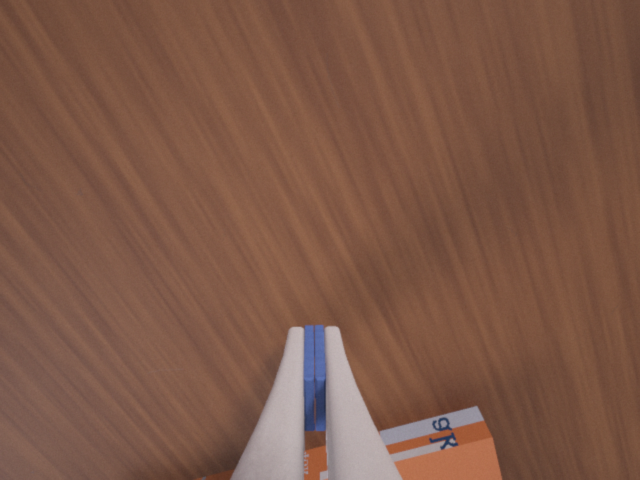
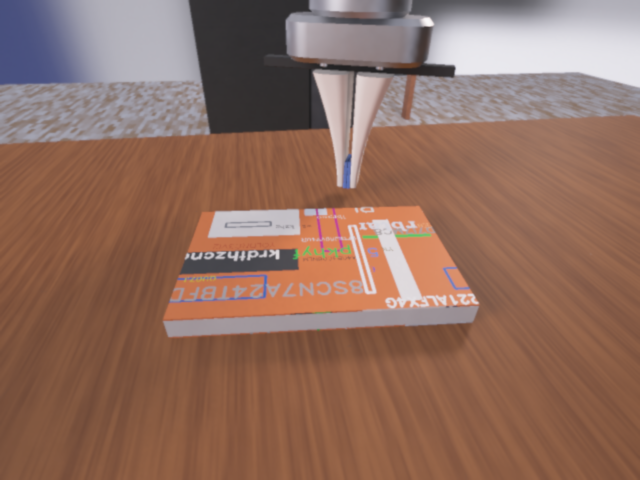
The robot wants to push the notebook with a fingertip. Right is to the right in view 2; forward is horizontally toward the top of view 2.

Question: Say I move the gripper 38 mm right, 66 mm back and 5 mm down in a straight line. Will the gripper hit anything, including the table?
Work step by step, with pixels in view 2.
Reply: Path of the gripper's tip: (348, 184) to (415, 239)
Height above the table: 7 mm to 2 mm
After 40 mm, a finger hits the notebook at (388, 207).
Answer: Yes
